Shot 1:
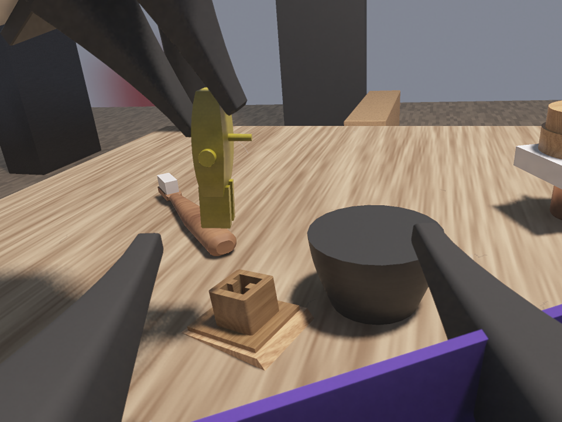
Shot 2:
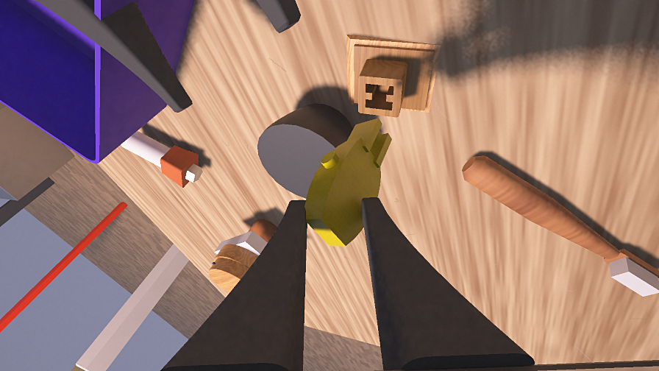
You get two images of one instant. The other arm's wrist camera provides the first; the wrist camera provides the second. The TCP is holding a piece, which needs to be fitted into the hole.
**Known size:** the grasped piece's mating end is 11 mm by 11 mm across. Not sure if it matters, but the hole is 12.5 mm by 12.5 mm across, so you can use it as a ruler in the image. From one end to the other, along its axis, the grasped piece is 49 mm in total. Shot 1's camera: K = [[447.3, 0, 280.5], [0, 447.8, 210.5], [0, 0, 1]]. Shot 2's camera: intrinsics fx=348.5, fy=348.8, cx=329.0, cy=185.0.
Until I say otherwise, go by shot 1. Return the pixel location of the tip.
[218, 223]
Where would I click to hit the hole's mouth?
[241, 283]
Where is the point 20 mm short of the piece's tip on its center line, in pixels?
[215, 172]
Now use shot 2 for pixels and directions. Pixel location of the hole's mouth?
[379, 97]
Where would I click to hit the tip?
[374, 131]
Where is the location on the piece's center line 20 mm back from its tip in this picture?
[356, 167]
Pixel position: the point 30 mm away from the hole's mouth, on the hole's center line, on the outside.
[364, 138]
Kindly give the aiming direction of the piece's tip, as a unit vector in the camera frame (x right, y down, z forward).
[0.39, -0.74, 0.55]
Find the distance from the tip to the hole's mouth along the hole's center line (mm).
27.0
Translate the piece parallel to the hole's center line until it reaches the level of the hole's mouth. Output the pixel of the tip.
[386, 94]
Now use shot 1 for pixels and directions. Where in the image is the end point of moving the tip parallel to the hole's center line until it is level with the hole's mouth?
[232, 285]
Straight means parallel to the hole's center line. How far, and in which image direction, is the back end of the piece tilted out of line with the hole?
8° to the right
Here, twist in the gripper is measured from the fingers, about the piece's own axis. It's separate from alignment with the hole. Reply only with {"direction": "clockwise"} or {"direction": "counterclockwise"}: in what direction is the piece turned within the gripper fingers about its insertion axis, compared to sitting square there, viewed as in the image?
{"direction": "counterclockwise"}
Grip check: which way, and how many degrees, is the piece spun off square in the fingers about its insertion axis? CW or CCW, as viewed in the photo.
CCW 36°
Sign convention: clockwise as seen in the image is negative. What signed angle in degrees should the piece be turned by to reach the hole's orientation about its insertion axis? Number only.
-31
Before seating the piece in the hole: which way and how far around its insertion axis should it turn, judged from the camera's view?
clockwise 31°
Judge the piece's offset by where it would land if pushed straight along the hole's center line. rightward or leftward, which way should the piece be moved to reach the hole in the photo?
rightward
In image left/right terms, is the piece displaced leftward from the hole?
Yes
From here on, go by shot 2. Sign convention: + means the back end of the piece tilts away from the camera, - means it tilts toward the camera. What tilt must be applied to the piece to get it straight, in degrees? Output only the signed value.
-6
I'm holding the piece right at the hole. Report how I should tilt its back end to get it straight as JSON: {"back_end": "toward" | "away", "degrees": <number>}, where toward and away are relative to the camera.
{"back_end": "toward", "degrees": 6}
